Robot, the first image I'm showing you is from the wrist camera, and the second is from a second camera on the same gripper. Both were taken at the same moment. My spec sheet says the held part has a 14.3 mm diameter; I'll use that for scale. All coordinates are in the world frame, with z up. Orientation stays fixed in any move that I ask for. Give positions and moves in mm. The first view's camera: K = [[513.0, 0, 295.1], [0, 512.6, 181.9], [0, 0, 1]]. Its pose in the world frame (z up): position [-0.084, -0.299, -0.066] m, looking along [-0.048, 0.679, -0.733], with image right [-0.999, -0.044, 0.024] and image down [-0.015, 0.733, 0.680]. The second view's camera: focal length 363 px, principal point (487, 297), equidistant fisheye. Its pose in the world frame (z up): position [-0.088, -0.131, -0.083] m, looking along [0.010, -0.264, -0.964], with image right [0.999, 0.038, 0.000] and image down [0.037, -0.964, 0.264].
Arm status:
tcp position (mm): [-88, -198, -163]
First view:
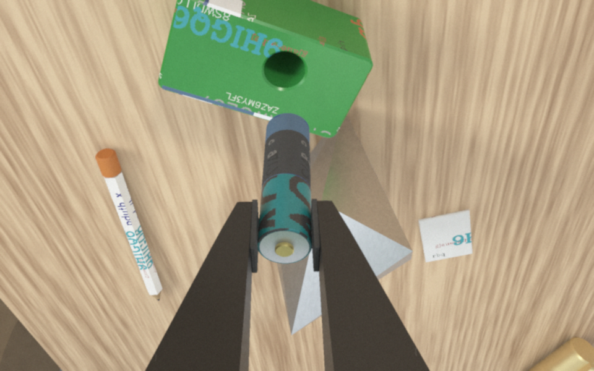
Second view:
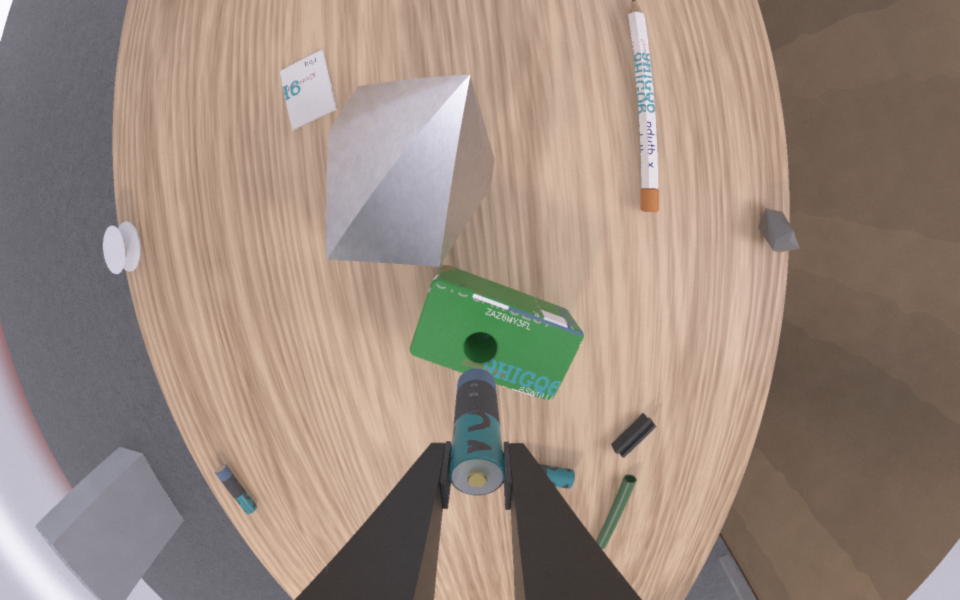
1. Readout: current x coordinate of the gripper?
-88 mm
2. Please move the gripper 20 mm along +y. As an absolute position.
[-88, -178, -163]
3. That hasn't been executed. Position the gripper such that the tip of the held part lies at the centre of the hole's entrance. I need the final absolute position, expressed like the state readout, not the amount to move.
[-87, -199, -199]
